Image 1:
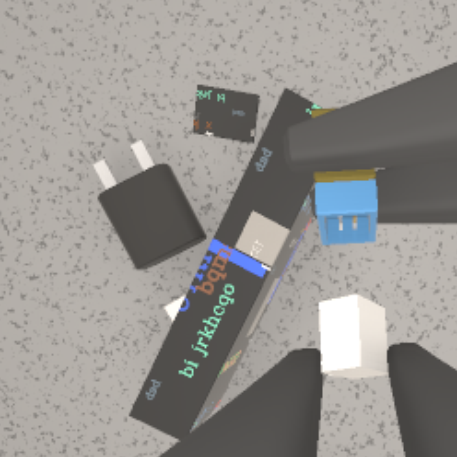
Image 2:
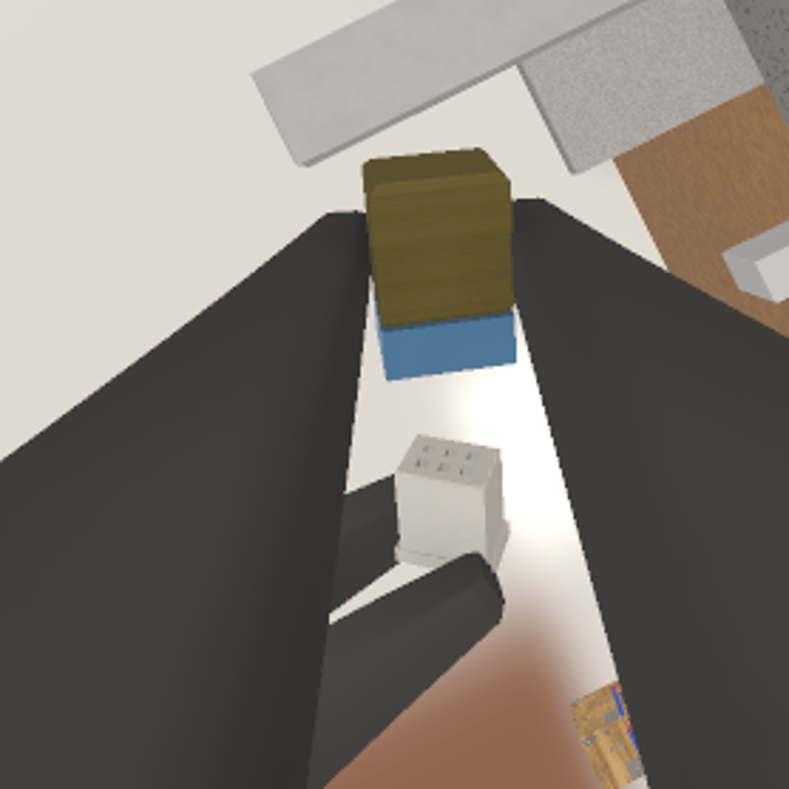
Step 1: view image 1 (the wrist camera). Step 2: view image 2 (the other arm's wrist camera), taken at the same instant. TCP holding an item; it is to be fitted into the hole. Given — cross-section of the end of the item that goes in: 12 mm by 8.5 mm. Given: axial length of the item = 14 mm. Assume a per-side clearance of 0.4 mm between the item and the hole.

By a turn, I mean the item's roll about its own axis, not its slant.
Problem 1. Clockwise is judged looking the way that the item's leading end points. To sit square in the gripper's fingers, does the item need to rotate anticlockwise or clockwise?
clockwise

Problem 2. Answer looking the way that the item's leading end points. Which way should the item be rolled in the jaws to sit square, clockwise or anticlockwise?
clockwise

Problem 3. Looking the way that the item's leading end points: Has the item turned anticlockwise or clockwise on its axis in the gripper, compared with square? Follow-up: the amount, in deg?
anticlockwise, 28 deg
